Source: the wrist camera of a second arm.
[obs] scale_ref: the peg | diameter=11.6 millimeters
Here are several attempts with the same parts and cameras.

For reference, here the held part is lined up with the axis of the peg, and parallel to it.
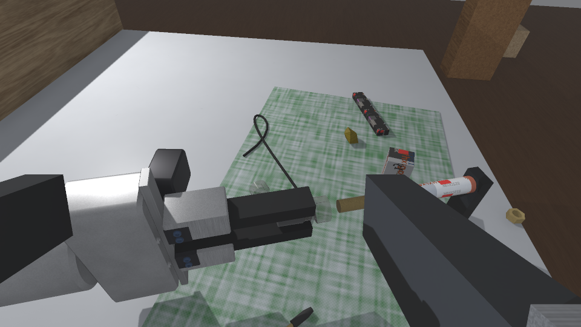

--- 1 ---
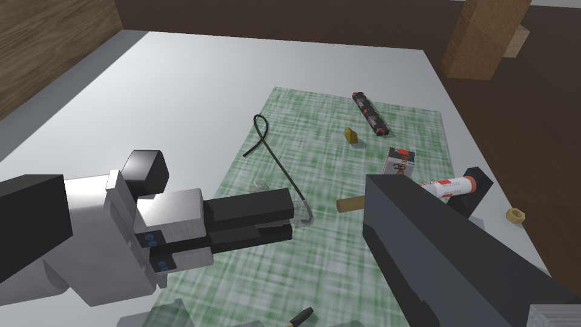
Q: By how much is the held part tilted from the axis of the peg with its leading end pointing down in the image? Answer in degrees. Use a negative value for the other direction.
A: +4
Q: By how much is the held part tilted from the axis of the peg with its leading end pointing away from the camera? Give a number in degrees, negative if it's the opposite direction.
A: +6
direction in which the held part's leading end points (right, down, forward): [0.96, -0.03, 0.28]

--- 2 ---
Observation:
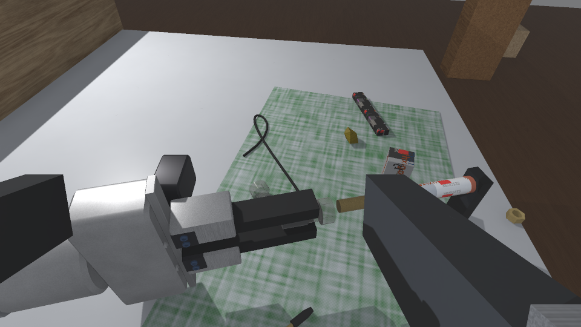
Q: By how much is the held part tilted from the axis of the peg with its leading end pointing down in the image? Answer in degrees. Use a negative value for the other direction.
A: -1
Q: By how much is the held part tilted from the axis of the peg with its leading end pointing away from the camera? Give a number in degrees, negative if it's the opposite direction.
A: -2
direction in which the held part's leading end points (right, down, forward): [0.97, -0.15, 0.17]

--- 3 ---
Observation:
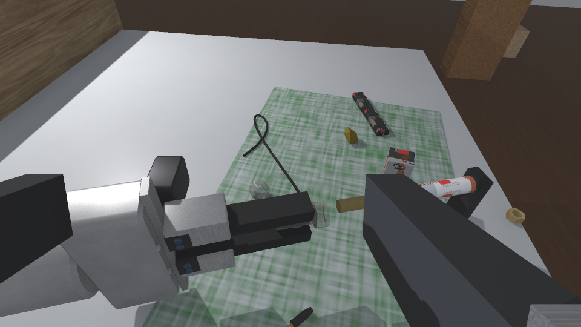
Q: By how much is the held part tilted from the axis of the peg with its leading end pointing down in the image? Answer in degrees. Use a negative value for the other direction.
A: +3
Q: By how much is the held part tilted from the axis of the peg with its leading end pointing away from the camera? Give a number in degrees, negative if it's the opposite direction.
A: -2
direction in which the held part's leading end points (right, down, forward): [0.98, -0.09, 0.15]

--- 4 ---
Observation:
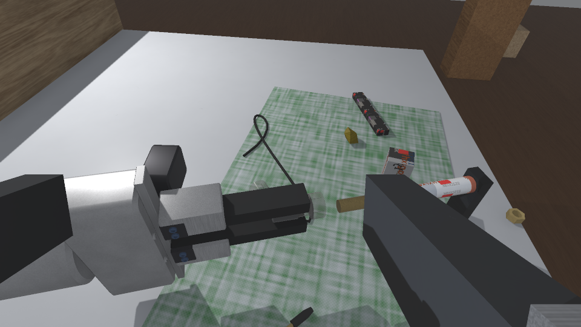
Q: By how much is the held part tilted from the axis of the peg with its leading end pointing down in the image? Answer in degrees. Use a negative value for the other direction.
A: 0
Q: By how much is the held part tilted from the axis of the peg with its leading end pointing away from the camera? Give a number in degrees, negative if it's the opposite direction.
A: 0
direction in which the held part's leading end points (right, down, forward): [0.97, -0.13, 0.19]

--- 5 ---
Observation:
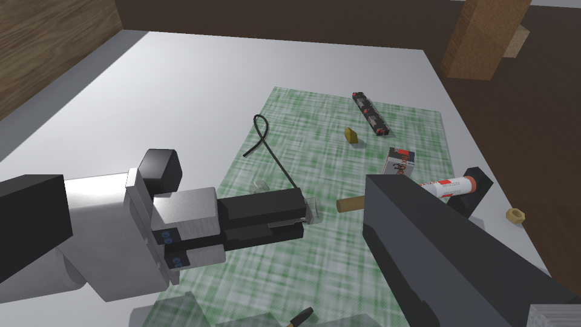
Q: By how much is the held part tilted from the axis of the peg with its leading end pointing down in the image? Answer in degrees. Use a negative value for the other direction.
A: 0
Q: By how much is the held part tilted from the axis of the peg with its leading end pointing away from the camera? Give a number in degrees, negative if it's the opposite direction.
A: 0
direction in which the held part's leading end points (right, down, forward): [0.98, -0.12, 0.18]

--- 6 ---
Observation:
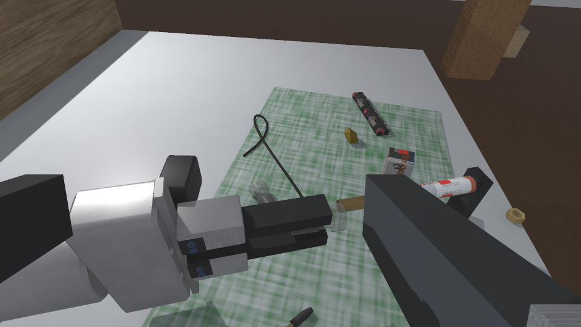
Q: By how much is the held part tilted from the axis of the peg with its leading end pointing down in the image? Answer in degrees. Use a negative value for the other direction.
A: +1
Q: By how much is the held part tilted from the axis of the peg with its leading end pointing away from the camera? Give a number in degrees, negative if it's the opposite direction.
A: +1
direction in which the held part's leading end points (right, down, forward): [0.97, -0.11, 0.21]

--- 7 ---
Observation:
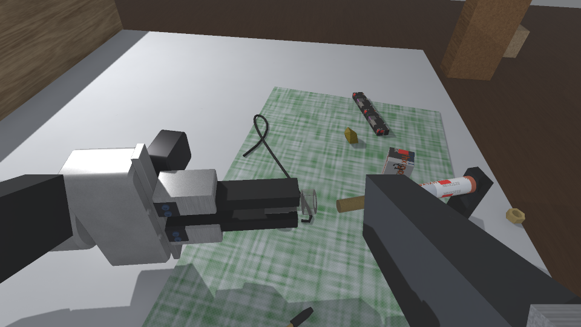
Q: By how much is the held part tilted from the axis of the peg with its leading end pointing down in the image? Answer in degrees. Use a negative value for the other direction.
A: +6
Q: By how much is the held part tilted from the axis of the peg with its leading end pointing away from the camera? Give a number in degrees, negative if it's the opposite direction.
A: -5
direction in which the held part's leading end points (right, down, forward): [1.00, -0.04, 0.08]
